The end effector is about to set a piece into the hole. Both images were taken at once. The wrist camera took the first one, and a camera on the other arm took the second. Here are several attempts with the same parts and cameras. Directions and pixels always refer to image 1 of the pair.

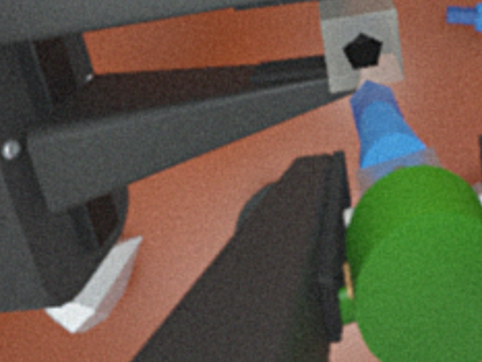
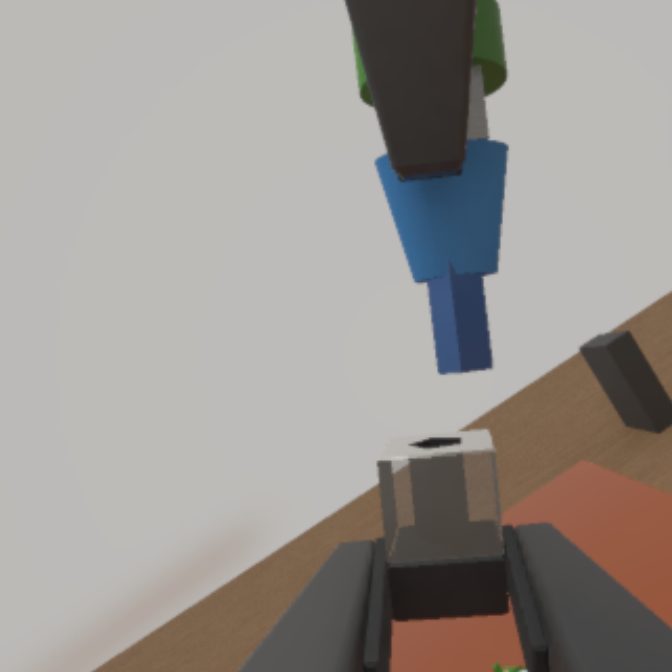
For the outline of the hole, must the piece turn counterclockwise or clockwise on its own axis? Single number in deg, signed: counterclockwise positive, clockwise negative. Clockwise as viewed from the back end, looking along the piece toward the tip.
-6.3
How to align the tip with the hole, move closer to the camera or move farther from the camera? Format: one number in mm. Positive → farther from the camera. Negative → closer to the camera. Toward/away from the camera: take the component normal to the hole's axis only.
-6.7
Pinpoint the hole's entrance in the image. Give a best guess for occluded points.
(363, 52)
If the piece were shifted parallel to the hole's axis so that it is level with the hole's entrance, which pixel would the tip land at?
(365, 76)
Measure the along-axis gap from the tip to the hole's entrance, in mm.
12.8 mm

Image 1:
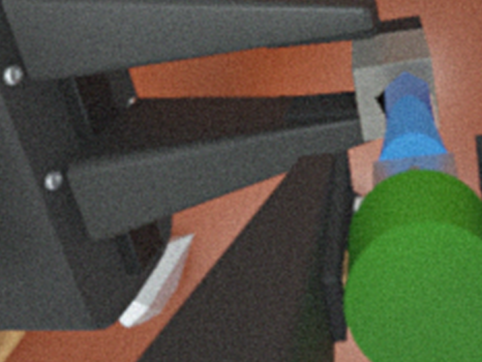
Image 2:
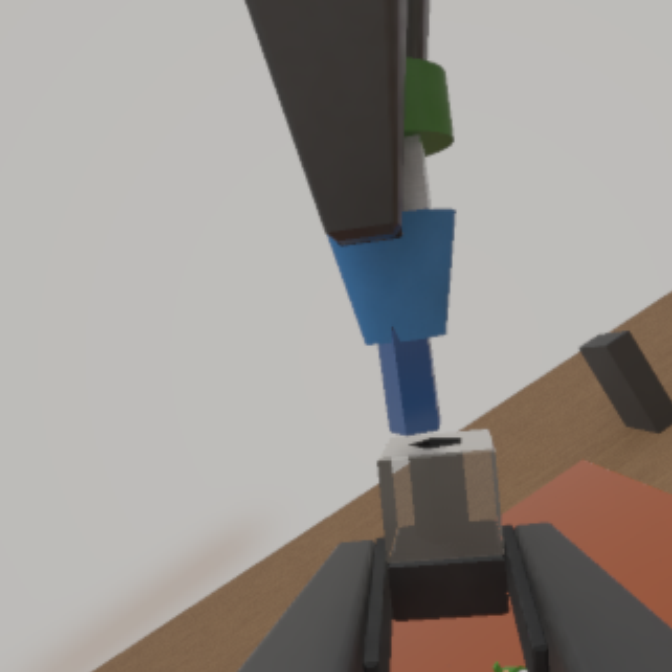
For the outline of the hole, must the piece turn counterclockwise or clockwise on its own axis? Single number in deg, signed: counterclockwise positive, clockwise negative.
1.3
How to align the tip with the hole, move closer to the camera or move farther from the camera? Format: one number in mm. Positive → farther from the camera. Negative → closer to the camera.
3.6
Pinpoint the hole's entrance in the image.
(397, 100)
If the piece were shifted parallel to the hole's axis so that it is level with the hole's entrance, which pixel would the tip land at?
(406, 86)
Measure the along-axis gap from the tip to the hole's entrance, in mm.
2.2 mm

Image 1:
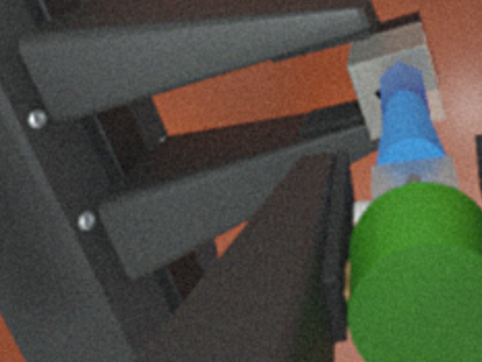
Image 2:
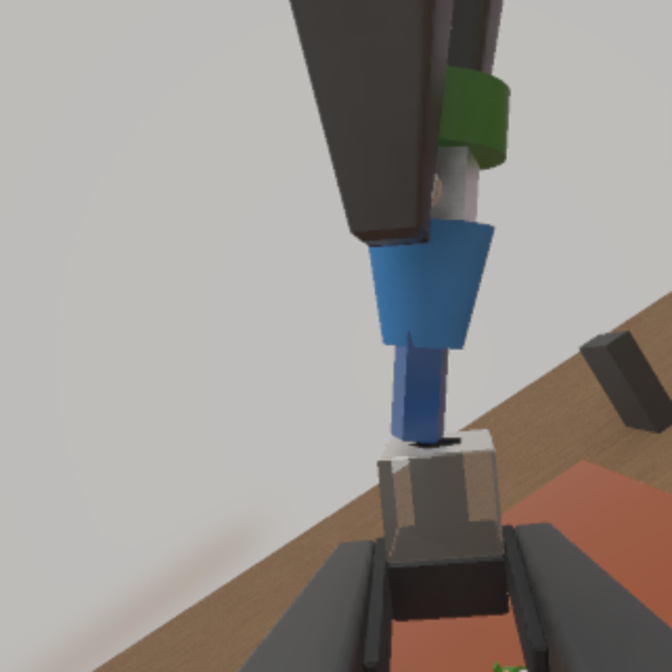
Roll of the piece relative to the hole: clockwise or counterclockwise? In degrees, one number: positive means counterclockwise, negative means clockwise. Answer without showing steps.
-10.2
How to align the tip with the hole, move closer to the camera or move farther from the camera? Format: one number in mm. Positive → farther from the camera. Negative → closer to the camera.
4.0
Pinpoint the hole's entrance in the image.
(397, 93)
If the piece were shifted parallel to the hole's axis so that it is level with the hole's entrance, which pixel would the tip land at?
(401, 77)
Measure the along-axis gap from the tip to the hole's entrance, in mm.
0.8 mm

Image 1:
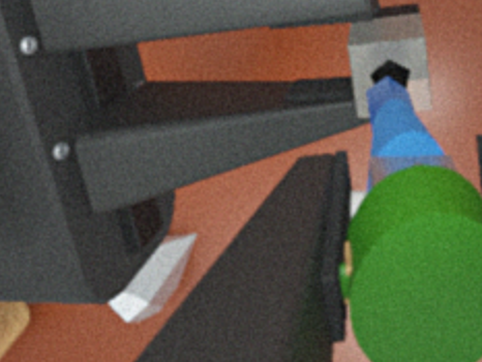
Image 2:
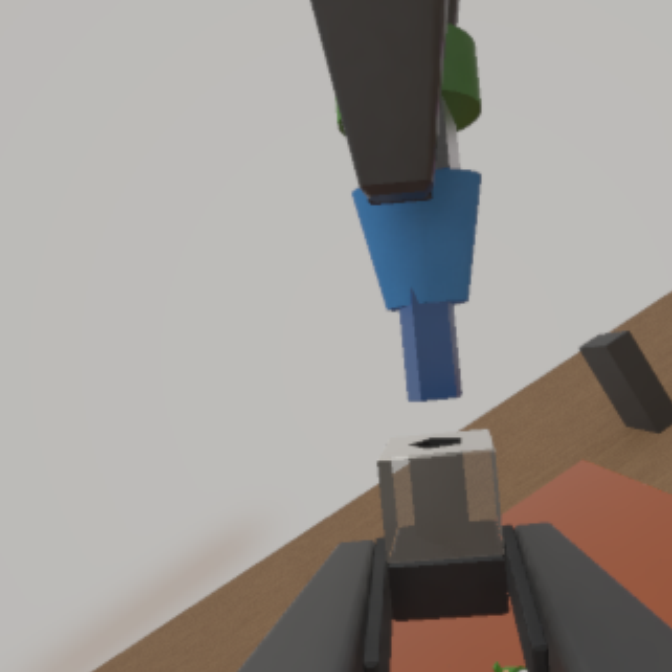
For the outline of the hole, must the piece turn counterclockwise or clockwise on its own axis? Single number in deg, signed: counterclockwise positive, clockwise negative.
9.1
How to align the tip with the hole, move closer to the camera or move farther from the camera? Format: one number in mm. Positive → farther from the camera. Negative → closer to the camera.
-0.8
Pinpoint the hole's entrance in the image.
(390, 78)
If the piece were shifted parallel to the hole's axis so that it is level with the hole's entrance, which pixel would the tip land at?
(386, 81)
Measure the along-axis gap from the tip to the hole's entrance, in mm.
8.2 mm
